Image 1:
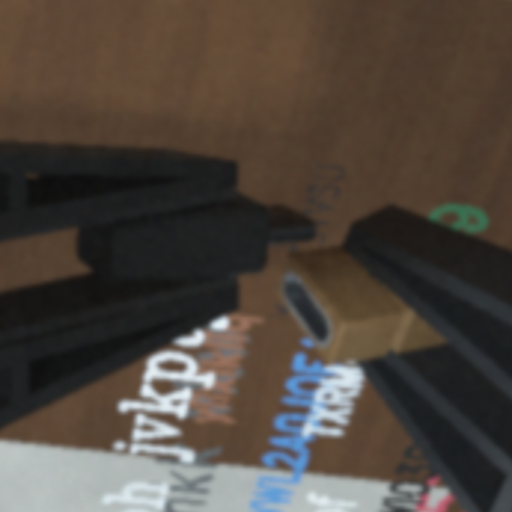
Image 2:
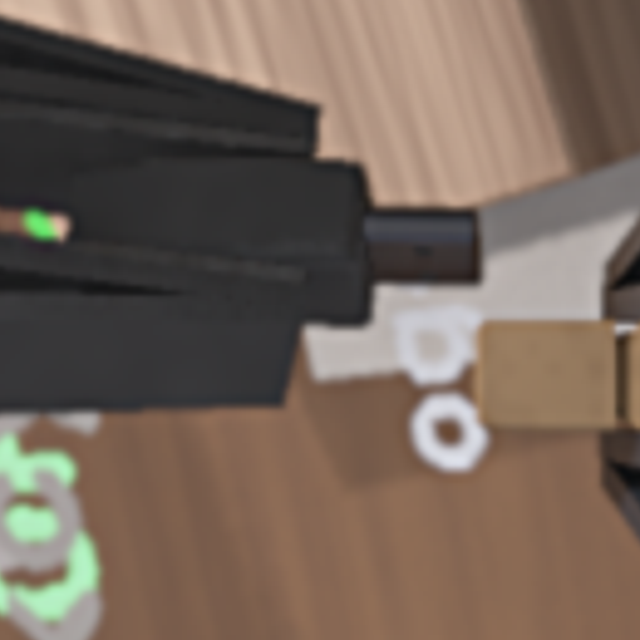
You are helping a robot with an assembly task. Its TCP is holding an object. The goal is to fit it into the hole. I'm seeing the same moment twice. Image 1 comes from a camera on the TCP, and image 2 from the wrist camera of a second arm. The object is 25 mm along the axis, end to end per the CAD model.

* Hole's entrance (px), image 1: [306, 308]
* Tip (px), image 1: [297, 221]
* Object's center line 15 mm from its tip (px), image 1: [180, 233]
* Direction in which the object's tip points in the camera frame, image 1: [0.90, 0.02, 0.44]
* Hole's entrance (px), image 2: [479, 374]
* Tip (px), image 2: [480, 248]
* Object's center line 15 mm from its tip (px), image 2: [242, 243]
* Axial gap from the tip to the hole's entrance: 0 mm
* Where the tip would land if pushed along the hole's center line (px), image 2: [484, 248]
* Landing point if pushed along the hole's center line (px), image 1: [299, 221]

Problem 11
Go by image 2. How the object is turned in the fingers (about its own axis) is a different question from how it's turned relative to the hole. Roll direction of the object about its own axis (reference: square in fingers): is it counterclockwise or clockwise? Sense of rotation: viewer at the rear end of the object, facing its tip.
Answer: Clockwise

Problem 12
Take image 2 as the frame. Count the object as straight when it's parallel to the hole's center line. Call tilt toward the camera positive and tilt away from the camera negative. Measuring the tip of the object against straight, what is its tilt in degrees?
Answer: +2°

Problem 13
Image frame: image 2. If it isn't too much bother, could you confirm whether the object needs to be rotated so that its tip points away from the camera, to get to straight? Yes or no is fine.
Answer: Yes

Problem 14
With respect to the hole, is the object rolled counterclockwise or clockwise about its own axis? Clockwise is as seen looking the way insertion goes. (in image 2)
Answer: Counterclockwise

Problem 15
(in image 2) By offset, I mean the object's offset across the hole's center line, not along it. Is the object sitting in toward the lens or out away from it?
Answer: out

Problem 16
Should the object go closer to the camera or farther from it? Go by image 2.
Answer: Closer
